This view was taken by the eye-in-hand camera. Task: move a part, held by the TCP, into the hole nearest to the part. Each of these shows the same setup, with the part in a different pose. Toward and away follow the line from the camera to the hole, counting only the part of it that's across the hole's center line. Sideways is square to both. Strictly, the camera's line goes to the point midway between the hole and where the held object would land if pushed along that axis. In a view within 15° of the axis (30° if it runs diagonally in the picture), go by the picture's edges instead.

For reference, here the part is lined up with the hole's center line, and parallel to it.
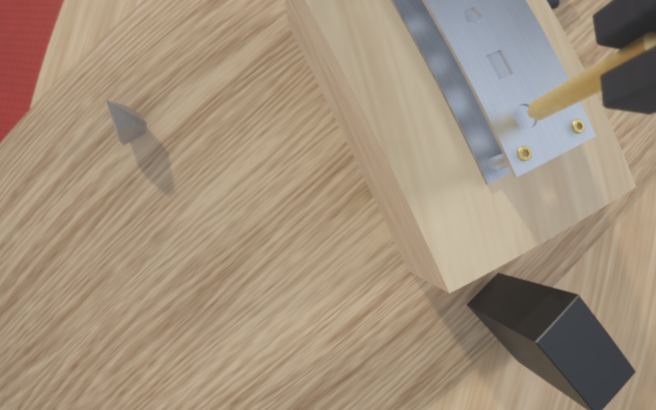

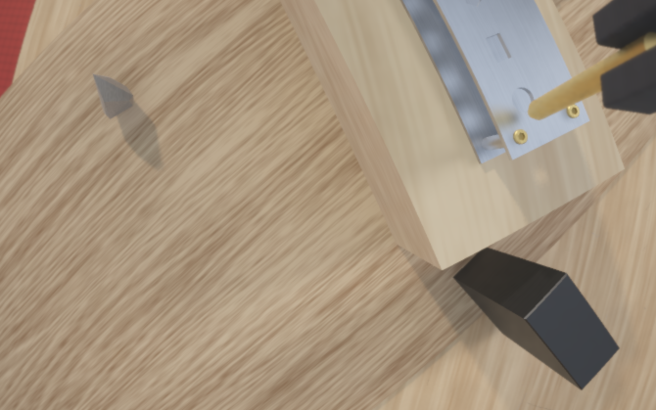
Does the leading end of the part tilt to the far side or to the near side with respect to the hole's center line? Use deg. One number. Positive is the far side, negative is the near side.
1
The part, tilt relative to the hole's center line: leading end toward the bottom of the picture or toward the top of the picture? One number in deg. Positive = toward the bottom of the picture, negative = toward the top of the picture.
5
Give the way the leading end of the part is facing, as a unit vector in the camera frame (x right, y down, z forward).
[-0.02, 0.02, 1.00]

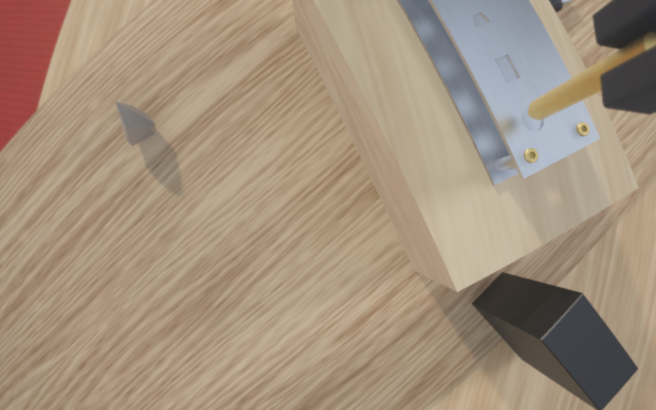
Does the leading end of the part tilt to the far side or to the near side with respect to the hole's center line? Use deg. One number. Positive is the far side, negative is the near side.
0
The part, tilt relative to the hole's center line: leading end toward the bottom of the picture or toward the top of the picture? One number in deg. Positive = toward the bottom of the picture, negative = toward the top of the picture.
0
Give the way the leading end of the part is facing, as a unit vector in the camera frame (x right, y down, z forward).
[-0.02, 0.02, 1.00]

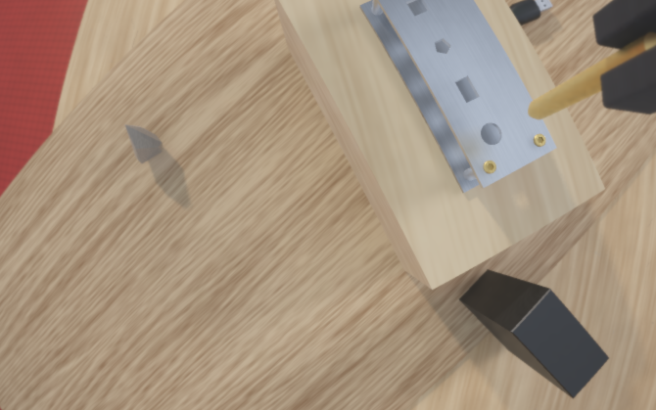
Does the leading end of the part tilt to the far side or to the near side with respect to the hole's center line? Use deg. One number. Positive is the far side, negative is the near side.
-2
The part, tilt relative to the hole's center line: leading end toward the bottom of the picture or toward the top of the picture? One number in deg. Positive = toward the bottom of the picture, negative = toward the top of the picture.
-1
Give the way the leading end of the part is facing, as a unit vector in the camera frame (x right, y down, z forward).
[-0.02, 0.01, 1.00]

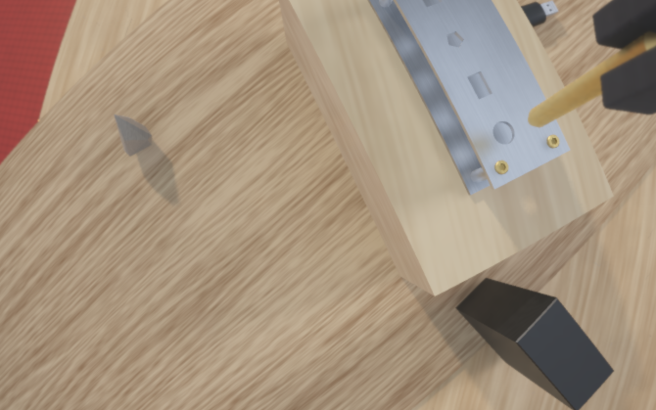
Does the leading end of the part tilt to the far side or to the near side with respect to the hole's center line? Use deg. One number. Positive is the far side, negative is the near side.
-1
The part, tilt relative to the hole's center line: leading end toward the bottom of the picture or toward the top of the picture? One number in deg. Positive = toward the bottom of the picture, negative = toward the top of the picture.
2
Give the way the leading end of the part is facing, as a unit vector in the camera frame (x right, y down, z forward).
[-0.03, 0.06, 1.00]
